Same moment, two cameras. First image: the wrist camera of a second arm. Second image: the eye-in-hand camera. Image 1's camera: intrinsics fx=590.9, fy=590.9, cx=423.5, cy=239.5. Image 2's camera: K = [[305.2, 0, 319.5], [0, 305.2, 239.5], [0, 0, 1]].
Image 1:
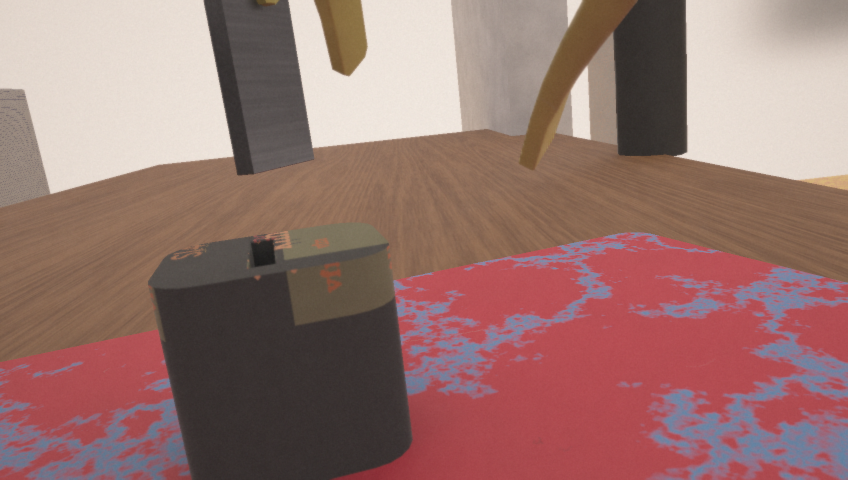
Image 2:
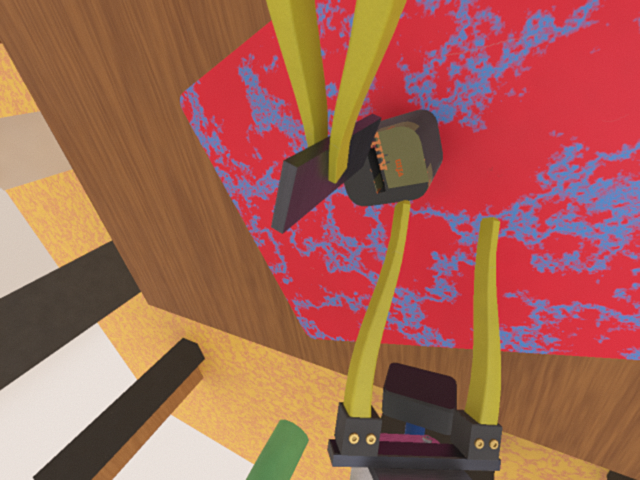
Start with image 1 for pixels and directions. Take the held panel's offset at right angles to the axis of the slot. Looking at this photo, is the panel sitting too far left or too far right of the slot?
It's sitting too far right.
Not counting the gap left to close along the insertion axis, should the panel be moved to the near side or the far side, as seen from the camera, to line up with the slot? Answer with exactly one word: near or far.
near
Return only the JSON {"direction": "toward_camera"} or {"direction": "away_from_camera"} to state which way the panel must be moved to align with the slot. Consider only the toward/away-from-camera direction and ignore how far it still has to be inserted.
{"direction": "toward_camera"}
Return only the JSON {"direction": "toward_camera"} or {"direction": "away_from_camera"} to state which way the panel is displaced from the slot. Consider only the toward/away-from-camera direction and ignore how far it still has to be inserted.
{"direction": "away_from_camera"}
